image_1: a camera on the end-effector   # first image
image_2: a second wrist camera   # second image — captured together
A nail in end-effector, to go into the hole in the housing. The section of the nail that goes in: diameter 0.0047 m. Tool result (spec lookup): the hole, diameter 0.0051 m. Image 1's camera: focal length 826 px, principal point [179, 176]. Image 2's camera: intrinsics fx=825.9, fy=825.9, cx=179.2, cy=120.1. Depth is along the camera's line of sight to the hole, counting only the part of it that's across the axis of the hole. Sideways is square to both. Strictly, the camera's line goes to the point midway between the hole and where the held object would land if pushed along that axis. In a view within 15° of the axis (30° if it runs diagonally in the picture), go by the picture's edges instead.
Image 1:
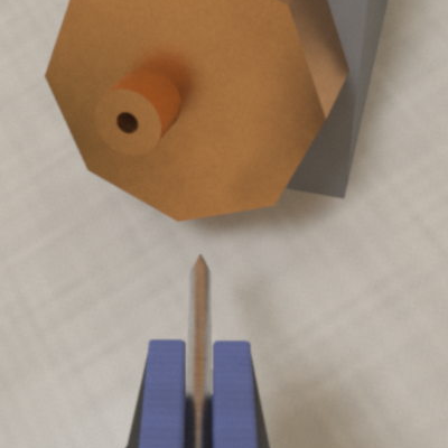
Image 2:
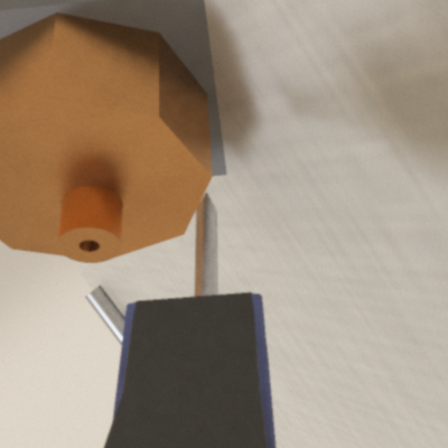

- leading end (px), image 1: [200, 255]
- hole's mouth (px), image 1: [127, 122]
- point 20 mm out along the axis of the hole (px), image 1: [86, 166]
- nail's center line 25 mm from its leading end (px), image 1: [199, 328]
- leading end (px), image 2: [206, 194]
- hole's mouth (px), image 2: [89, 245]
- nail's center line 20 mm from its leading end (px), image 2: [206, 250]
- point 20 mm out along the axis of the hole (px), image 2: [84, 320]
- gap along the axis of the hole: 0.3 mm
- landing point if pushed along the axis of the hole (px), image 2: [206, 193]
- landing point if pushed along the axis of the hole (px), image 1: [200, 254]

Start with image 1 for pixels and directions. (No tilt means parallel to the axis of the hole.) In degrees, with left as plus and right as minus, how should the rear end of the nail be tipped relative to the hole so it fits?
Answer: +16°

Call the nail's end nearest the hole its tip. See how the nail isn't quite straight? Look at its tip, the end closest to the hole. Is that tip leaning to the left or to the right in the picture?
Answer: Left

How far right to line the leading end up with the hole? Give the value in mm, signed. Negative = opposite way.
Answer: -30.0

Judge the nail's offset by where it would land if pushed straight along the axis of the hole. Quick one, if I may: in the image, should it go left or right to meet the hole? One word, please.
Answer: left

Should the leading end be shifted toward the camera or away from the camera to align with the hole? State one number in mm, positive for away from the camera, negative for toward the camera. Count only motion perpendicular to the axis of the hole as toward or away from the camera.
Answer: -17.0

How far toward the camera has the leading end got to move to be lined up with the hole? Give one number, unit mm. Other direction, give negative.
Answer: +17.0

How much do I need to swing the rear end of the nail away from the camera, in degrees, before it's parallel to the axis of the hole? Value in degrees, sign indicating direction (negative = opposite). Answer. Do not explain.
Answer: +10

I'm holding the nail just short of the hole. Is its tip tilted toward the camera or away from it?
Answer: Away from the camera.

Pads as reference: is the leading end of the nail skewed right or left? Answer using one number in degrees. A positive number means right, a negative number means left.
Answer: 0
